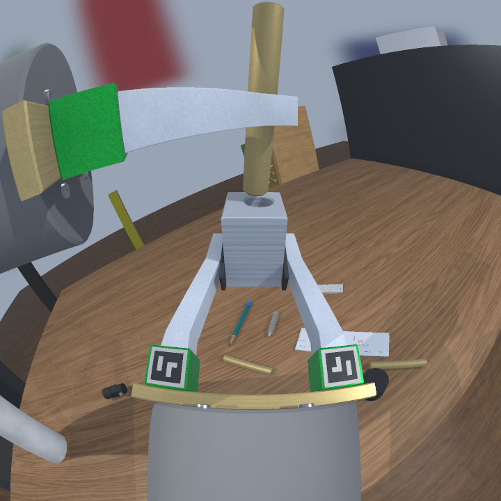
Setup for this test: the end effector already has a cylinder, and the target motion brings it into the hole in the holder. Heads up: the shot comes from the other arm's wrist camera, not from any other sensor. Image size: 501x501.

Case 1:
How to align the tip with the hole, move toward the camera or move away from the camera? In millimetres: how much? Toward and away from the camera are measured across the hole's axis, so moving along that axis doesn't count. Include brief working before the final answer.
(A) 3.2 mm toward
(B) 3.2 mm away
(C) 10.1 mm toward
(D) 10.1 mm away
Tip at [255, 191], hole at [258, 200]
Gap along the axis ≈ 3.5 mm
Pushed straight in, it lands at [255, 198]
Its miss has a component of 2.4 px away from the camera
Scale that way ≈ 0.76 px/mm
Offset = 2.4 / 0.76 = 3.2 mm
Final answer: A

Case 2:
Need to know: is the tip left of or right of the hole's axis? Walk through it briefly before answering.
Tip at [255, 191], hole at [258, 200]
Gap along the axis ≈ 3.5 mm
Pushed straight in, it lands at [255, 198]
Its miss has a component of 3.6 px left
Scale that way ≈ 2.0 px/mm
Offset = 3.6 / 2.0 = 1.8 mm
Final answer: left

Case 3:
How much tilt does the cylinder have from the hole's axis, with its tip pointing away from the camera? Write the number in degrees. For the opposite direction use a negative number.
5

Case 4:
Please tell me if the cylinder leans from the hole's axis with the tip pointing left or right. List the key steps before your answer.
Tip at [255, 191]
50 mm back along its center line: [262, 89]
If it were straight, that would be at [255, 89]
The difference has a component of 6.9 px right
At about 2.34 px/mm, that's 6.9 / 2.34 = 2.9 mm
Its tail end leans asin(2.9 / 50) = 3° that way, so its tip points left
Final answer: left
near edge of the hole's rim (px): [258, 206]
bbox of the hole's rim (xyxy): [244, 195, 272, 206]
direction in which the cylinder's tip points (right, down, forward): [-0.05, 0.76, 0.65]
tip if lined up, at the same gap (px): [259, 194]
